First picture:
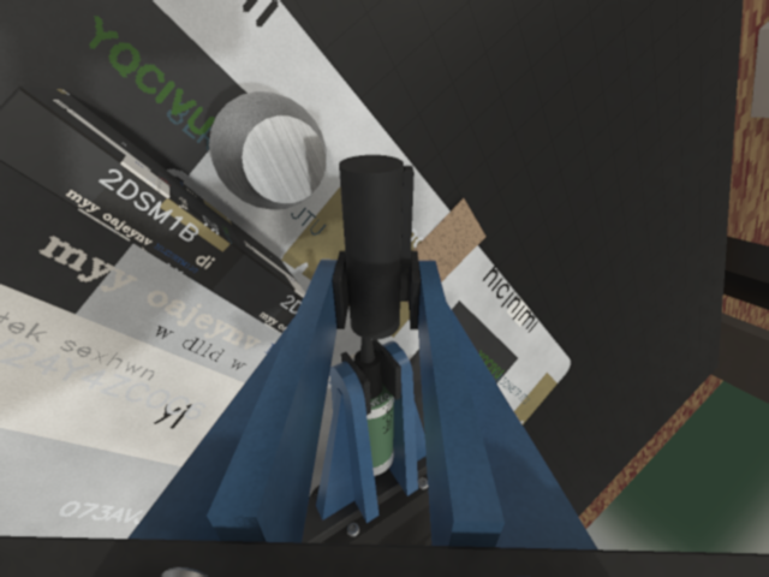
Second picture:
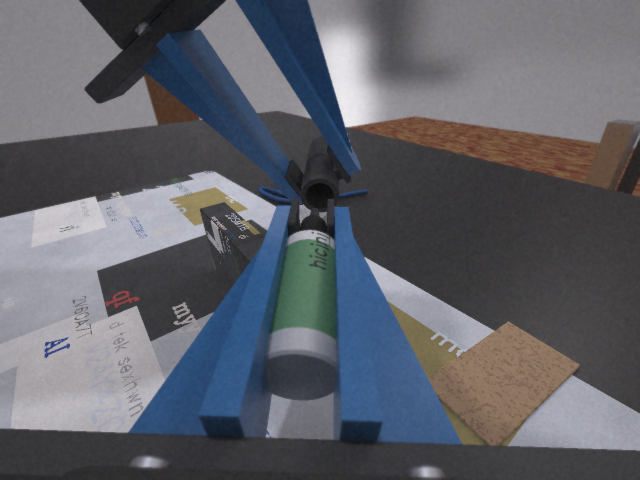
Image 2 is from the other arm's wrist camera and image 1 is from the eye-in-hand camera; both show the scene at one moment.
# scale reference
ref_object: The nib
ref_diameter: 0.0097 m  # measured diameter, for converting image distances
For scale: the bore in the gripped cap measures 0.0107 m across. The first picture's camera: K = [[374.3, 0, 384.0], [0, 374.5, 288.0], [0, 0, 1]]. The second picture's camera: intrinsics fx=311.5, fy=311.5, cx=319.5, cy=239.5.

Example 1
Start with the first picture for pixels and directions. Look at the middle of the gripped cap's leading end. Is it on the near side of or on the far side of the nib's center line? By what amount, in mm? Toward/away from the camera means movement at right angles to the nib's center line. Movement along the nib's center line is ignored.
Near side, 2.0 mm
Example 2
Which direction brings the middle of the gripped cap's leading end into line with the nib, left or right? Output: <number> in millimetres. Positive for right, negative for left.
-2.8
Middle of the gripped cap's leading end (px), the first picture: (375, 323)
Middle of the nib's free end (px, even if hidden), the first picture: (366, 334)
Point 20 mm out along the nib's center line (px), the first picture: (363, 280)
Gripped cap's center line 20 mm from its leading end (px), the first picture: (373, 265)
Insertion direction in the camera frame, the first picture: [0.00, 0.83, 0.56]
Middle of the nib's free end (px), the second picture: (315, 211)
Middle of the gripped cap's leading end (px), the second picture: (319, 196)
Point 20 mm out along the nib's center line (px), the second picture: (317, 186)
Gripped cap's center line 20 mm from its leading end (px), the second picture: (321, 173)
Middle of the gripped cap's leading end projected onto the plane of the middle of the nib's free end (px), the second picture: (319, 203)
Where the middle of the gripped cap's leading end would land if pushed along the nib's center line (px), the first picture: (375, 338)
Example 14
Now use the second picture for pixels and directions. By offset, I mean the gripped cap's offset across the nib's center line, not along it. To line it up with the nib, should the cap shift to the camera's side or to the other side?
the other side
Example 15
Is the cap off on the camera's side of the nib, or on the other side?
the camera's side
